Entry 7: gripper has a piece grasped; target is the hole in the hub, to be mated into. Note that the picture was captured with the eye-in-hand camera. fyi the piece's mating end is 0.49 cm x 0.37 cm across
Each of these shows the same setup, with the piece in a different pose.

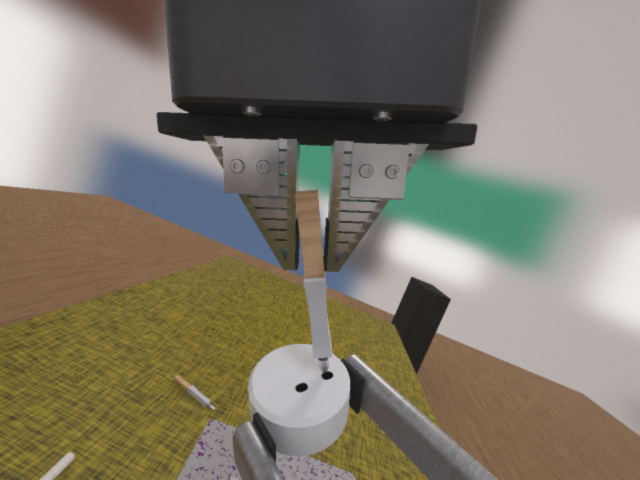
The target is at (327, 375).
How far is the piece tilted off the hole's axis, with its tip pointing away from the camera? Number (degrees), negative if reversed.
10
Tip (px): (324, 370)
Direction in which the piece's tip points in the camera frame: [0.09, 0.89, 0.44]
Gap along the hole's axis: 0.7 mm

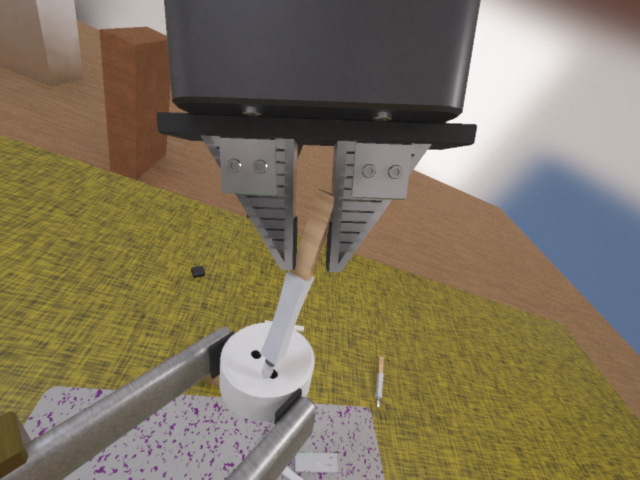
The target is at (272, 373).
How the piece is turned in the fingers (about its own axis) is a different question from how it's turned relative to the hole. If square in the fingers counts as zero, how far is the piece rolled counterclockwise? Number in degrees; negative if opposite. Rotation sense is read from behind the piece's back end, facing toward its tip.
-29
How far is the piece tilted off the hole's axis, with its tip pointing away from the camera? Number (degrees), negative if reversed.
0
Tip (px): (265, 377)
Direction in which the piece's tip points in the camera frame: [-0.31, 0.89, 0.34]
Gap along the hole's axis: 0.9 mm

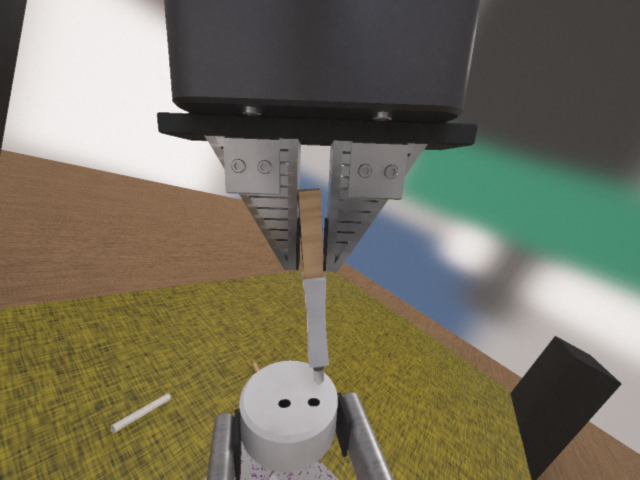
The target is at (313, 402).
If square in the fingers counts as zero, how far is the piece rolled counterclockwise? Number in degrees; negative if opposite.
8
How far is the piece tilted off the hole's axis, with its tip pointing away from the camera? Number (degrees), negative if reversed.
6
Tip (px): (319, 383)
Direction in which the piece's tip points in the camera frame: [0.05, 0.94, 0.34]
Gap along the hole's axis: 11.5 mm

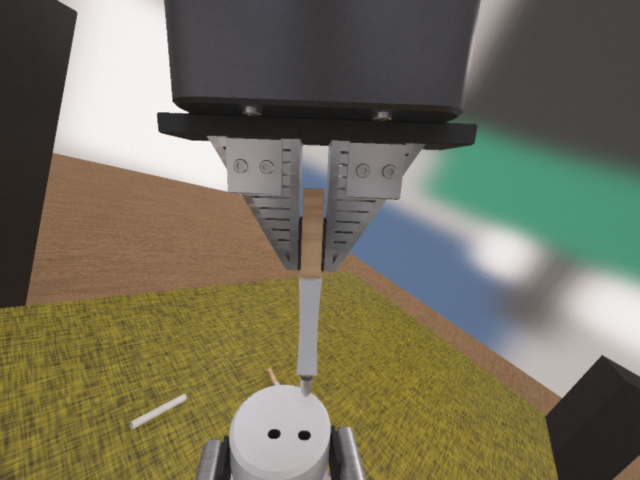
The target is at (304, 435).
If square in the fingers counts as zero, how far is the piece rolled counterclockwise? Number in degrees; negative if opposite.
0
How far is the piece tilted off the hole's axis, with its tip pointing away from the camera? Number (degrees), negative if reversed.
0
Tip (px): (305, 395)
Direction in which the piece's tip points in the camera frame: [-0.04, 0.97, 0.24]
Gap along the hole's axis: 21.6 mm

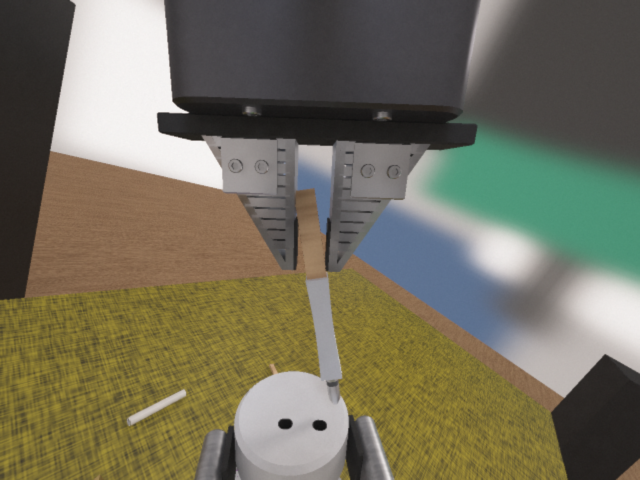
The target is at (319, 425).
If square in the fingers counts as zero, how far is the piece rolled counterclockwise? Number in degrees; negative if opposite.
0
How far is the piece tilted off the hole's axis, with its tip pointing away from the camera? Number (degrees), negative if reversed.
-3
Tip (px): (335, 402)
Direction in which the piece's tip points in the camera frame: [0.14, 0.98, 0.16]
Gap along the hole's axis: 4.7 mm

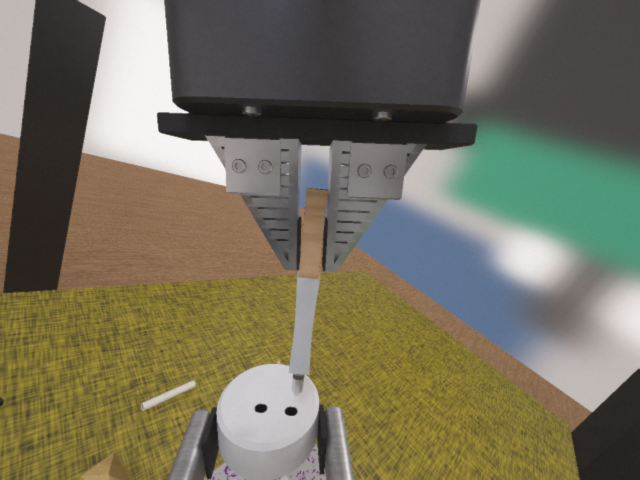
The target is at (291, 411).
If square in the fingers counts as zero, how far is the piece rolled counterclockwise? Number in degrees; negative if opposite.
0
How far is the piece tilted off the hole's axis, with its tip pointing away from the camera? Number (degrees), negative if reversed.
0
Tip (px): (296, 394)
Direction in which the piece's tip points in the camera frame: [-0.10, 0.97, 0.24]
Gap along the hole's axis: 10.3 mm
